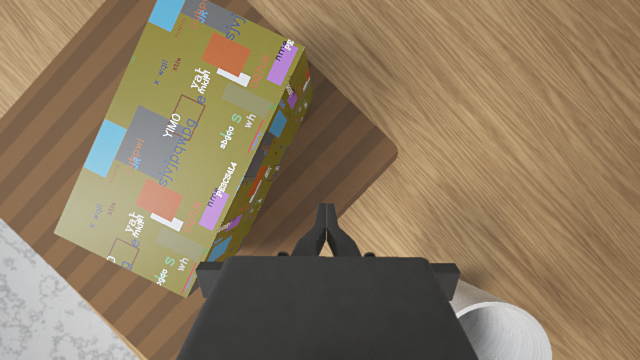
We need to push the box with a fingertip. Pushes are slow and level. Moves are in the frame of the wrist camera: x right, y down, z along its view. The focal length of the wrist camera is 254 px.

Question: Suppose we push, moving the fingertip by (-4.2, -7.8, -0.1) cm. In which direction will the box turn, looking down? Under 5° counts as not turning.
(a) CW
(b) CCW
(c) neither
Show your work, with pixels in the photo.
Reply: The push goes from (326, 210) to (258, 84).
In the photo, it goes mostly up.
The center of mass is at (212, 149). Projected to the push's height, it's at (182, 143).
The push's line passes right of the center of mass.
Pushing up, right of the center of mass, turns it counterclockwise.
Answer: b

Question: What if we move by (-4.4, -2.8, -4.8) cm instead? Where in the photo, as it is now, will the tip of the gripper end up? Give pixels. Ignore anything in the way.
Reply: (227, 159)

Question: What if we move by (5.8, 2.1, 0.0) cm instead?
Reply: (419, 243)
